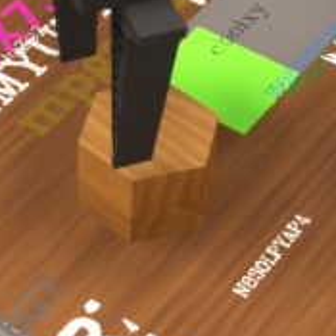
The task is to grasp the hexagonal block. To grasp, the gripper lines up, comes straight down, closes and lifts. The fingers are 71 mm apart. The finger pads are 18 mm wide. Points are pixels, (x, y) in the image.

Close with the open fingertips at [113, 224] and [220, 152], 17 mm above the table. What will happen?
It's held firmly, and lifts cleanly.
